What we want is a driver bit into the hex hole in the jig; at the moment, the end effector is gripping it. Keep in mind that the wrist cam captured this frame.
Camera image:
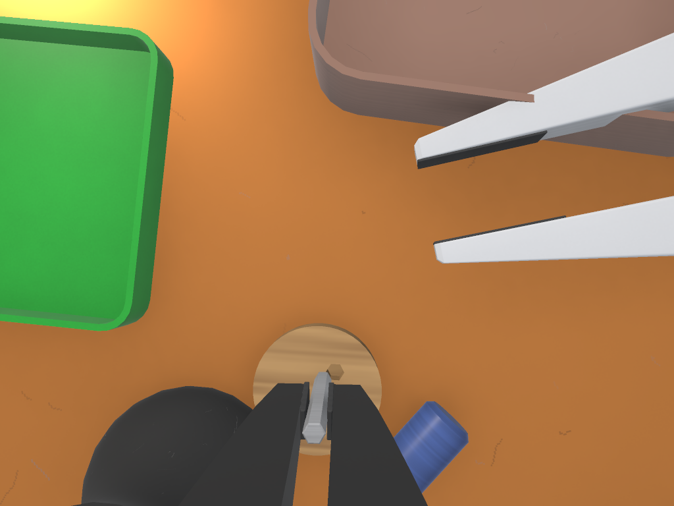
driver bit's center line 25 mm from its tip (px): (319, 399)
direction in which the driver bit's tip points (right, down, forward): [0.02, -0.01, 1.00]

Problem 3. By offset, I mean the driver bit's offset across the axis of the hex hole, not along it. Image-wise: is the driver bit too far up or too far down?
Too far down

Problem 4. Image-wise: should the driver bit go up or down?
Up
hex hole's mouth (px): (335, 372)

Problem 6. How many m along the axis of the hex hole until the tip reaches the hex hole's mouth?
Can't tell exactly from nearly end-on: probably 0.0000 to 0.0070 m. A side view would settle it.

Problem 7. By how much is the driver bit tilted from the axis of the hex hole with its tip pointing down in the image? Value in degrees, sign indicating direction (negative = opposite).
-1

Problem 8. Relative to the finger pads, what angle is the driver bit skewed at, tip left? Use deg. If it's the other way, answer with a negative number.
0

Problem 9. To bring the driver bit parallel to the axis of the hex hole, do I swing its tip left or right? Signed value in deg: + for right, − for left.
0
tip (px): (323, 379)
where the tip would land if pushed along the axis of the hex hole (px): (323, 378)
